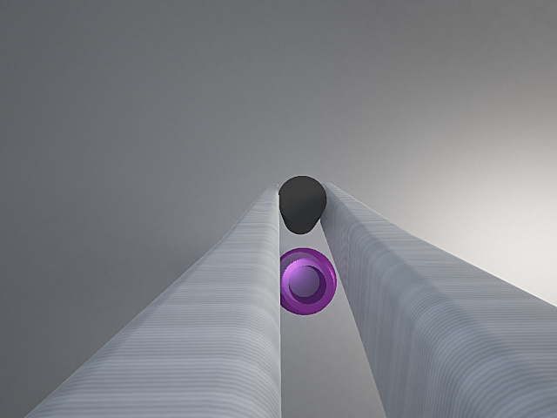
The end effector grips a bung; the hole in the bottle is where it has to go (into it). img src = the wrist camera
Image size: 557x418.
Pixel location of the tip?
[300, 218]

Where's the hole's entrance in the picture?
[307, 284]

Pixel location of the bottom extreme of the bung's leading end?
[300, 234]

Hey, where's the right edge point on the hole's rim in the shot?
[326, 284]

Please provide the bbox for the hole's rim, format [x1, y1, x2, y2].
[288, 265, 326, 304]

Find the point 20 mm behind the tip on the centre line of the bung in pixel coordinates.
[301, 208]

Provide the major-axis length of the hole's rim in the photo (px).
39

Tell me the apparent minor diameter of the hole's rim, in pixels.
37

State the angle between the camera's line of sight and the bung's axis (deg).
11

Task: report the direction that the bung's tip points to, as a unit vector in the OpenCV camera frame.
[0.04, 0.24, 0.97]

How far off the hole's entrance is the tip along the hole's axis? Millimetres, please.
Can't tell exactly from nearly end-on: probably 0 to 14 mm. A side view would settle it.

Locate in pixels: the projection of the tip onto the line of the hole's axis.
[308, 285]

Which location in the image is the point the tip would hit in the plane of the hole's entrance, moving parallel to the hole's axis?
[299, 219]

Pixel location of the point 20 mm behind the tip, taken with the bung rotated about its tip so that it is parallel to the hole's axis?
[301, 210]

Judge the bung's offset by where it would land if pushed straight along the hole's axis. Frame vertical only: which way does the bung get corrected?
Toward the bottom

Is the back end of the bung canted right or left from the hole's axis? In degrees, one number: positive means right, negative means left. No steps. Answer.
-1

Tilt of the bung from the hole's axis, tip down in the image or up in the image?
down
